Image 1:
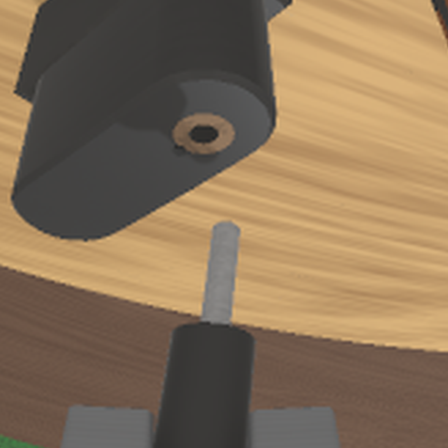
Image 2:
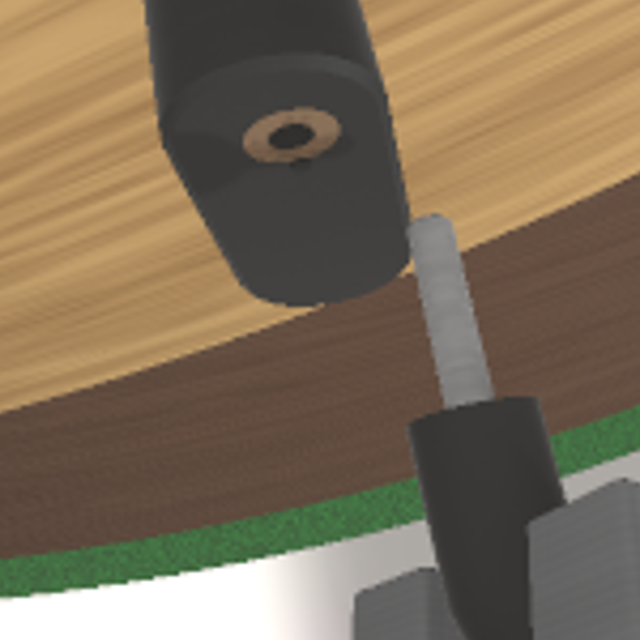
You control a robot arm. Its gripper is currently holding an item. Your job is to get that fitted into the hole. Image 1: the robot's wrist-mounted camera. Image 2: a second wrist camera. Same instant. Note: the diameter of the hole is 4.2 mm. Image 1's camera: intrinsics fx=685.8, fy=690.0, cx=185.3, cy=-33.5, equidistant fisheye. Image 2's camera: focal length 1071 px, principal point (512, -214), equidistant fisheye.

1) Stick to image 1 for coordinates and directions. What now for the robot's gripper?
Swing the item's rear end 6° to the right, pivoting on its tip. Move the item 3.1 mm to the left and 10.4 mm nearer to the camera. Then push it straight in.
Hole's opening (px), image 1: (203, 134)
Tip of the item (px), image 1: (226, 226)
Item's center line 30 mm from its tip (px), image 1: (202, 425)
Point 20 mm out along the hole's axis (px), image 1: (203, 257)
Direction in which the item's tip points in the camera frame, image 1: [0.13, -0.58, 0.80]
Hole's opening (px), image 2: (291, 136)
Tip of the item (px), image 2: (428, 220)
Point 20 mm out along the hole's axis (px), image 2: (342, 345)
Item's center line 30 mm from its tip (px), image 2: (507, 554)
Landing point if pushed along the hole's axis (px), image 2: (403, 139)
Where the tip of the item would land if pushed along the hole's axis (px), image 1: (225, 178)
